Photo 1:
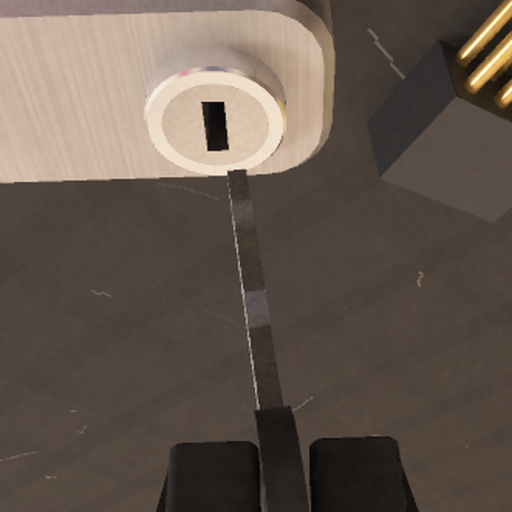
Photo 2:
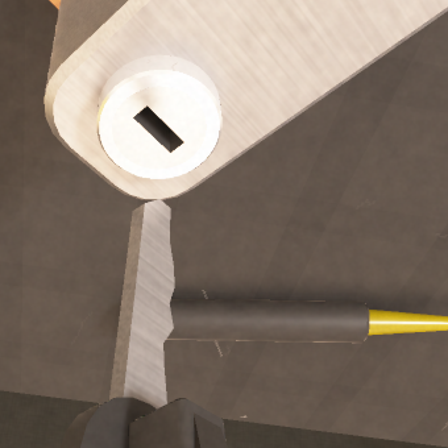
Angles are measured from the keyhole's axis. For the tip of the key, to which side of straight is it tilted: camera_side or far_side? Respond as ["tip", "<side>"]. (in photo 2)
["tip", "camera_side"]

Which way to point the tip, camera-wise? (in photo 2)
Away from the camera.

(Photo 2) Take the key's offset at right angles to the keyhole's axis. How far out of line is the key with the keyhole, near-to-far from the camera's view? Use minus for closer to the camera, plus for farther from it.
+4.3 mm

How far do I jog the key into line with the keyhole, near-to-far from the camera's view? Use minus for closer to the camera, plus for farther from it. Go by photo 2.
-4.3 mm

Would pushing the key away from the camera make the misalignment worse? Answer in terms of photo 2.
Yes

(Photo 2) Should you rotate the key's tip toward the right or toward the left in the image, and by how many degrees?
Toward the left, 5°

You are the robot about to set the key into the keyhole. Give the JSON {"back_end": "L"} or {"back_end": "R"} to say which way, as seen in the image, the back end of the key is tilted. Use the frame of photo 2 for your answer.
{"back_end": "L"}

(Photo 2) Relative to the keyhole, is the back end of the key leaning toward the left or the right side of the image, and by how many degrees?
Toward the left side, 5 degrees
